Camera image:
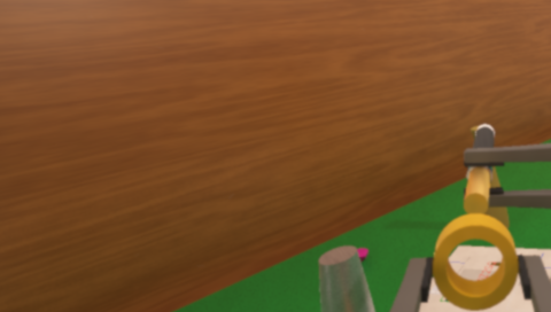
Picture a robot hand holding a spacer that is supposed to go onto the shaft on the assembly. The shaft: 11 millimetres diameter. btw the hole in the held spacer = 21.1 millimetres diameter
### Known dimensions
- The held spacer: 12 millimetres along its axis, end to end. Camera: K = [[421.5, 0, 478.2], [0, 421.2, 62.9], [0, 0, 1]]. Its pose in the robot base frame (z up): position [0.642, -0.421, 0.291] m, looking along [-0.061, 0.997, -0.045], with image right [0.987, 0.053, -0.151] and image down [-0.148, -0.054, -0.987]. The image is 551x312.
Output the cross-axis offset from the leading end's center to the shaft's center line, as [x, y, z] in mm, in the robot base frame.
[0.1, -0.3, 8.4]

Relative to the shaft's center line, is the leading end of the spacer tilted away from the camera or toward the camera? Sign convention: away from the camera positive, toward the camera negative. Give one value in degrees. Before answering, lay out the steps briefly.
Leading end at (475, 253)
10 mm back along its center line: (475, 265)
If it were straight, that would be at (473, 267)
The difference has a component of 2.2 px toward the camera
At about 2.62 px/mm, that's 2.2 / 2.62 = 0.8 mm
Its rear end leans asin(0.8 / 10) = 5° that way, so its leading end points away from the camera
Final answer: 5

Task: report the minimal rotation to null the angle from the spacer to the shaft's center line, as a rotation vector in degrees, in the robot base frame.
[4, 0, -4]

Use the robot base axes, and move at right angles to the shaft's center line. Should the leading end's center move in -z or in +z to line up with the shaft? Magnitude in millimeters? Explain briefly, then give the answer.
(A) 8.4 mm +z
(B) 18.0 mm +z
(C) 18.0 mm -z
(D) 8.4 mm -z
Move right ≈ -2.1 mm, along [0.96, 0.01, -0.26]
Move away from the camera ≈ -8.2 mm, along [-0.26, 0.03, -0.96]
z: -2.1 × -0.26 + -8.2 × -0.96 = 8.4 mm
Final answer: A

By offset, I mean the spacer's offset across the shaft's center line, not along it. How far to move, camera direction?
8.2 mm toward the camera.

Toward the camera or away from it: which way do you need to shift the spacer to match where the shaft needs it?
Toward

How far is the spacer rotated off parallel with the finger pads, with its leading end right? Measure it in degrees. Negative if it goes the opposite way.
0

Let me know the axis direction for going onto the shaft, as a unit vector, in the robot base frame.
[0.00, 1.00, 0.03]

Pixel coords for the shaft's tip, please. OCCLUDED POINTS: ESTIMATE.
(475, 204)

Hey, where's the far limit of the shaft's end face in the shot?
(474, 216)

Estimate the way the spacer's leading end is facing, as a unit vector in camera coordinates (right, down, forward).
[-0.02, -0.01, 1.00]

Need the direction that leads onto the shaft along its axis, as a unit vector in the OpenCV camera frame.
[0.05, -0.09, 1.00]

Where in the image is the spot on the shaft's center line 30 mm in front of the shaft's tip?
(471, 238)

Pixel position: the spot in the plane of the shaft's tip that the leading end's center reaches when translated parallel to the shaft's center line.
(478, 223)

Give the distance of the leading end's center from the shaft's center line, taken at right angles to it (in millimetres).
8.5 mm
